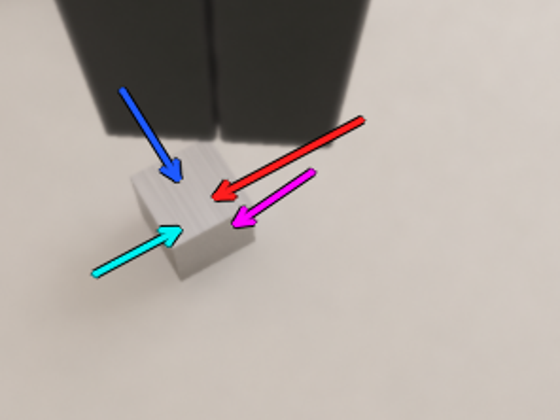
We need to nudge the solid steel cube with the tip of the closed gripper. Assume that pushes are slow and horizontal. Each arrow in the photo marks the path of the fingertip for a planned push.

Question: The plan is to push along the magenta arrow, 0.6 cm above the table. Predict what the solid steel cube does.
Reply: It slides, and turns clockwise by about 35° (seen from above).
